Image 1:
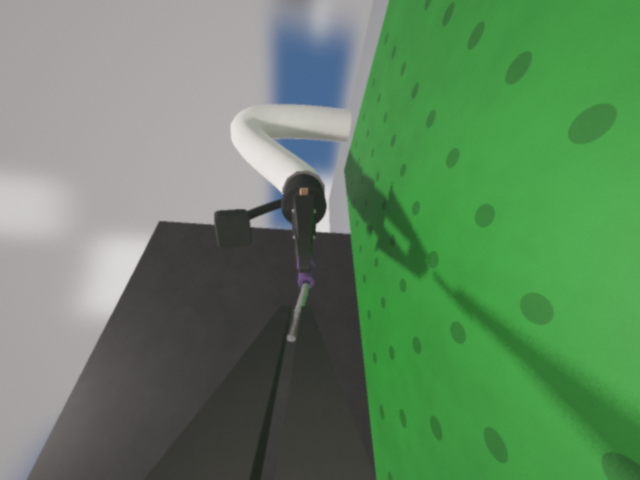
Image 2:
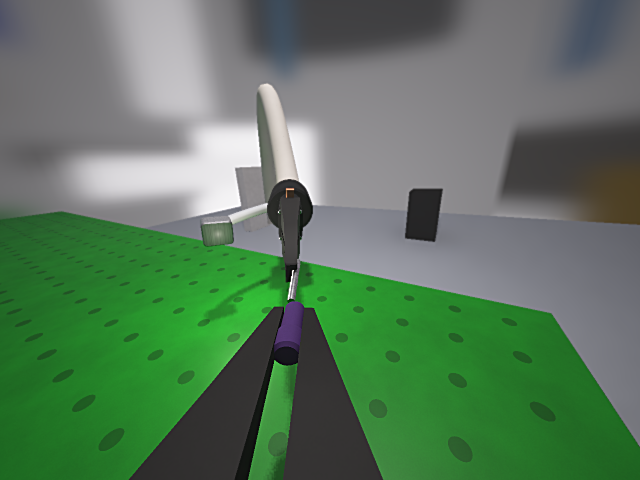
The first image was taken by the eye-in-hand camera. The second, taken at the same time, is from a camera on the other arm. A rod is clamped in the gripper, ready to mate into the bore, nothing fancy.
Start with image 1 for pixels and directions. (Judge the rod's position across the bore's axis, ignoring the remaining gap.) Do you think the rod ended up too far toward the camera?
Yes

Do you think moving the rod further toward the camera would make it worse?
Yes

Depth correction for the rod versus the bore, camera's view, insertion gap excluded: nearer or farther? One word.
farther

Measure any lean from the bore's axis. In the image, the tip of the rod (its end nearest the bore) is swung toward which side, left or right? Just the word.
right
